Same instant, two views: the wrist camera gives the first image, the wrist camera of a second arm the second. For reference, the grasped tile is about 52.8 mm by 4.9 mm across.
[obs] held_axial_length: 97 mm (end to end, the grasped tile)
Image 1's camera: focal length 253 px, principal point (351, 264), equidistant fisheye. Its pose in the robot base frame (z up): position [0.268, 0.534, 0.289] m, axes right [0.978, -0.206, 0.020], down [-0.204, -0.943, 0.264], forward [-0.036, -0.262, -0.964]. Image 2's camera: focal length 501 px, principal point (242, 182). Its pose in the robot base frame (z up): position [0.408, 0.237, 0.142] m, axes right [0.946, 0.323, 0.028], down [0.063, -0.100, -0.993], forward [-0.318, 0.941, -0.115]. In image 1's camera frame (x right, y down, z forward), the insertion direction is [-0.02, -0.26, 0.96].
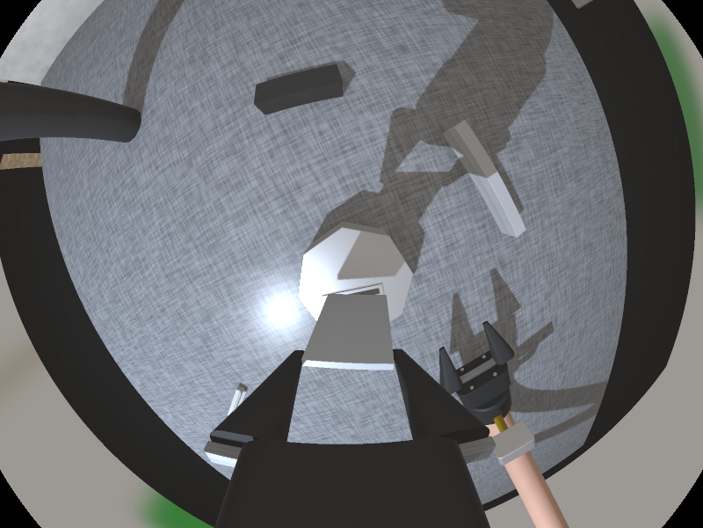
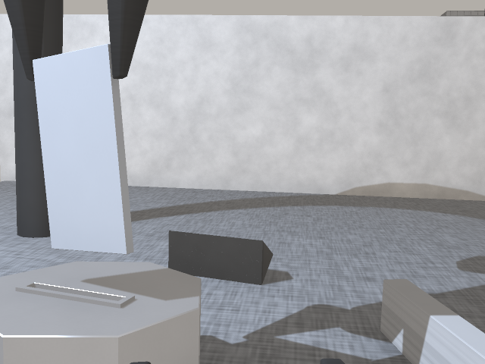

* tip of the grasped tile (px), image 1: (357, 296)
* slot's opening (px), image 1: (352, 296)
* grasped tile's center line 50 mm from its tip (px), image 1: (353, 324)
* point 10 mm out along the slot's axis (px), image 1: (352, 300)
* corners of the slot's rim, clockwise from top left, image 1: (325, 298), (378, 287), (379, 293), (327, 304)
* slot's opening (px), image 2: (74, 291)
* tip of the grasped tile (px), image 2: (90, 250)
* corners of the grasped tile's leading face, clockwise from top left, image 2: (51, 248), (59, 246), (133, 252), (126, 254)
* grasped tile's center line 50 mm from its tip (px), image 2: (81, 150)
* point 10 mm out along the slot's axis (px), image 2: (74, 271)
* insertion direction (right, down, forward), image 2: [-0.03, 0.99, 0.11]
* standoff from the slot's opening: 1.97 cm
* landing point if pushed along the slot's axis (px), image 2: (91, 288)
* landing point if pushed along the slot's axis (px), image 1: (356, 289)
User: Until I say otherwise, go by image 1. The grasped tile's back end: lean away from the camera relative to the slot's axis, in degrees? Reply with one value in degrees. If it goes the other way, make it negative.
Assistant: +0.9
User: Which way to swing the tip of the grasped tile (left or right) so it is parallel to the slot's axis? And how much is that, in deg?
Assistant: left, 5.7°
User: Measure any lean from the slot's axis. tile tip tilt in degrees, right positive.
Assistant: 5.7
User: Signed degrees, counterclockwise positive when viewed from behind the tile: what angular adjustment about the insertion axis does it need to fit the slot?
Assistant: +11.5
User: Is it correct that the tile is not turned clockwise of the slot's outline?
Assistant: No
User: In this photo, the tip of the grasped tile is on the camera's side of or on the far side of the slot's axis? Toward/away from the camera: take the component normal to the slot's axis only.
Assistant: camera's side
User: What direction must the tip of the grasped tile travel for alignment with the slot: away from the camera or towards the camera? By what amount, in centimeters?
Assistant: away, 0.73 cm
